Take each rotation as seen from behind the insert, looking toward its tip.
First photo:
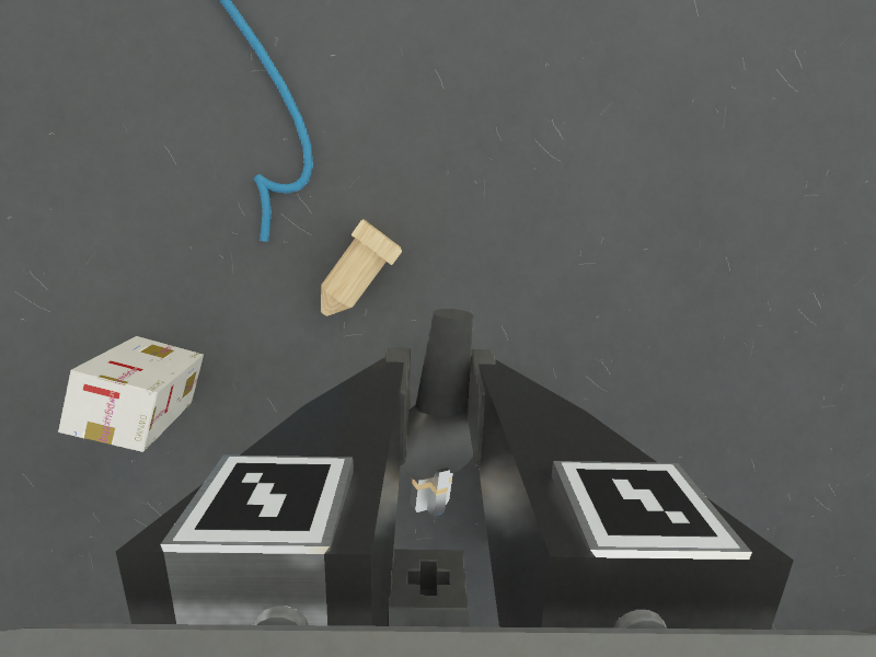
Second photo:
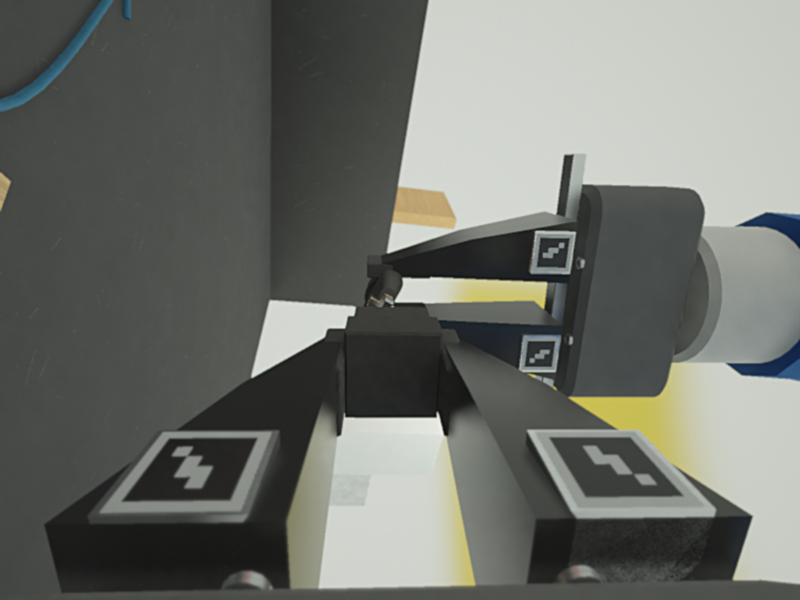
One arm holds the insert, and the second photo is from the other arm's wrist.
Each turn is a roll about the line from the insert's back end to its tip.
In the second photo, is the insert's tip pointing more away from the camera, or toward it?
Toward
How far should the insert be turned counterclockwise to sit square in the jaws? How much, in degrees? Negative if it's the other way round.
-29
